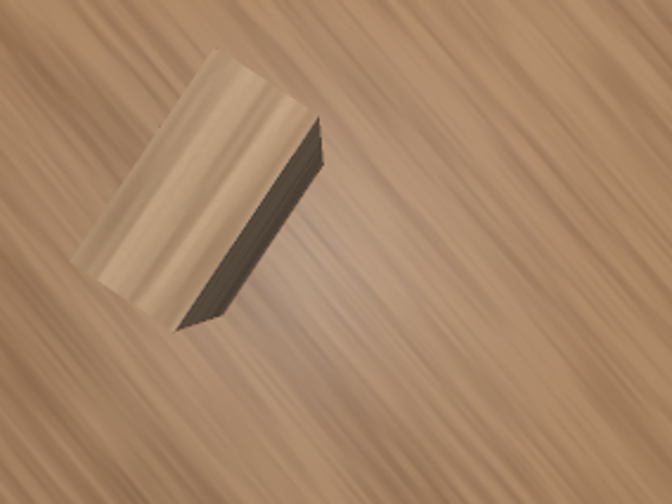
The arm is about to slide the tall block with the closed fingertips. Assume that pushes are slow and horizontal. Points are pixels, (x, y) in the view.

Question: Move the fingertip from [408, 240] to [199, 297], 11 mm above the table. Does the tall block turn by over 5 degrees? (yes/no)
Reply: yes
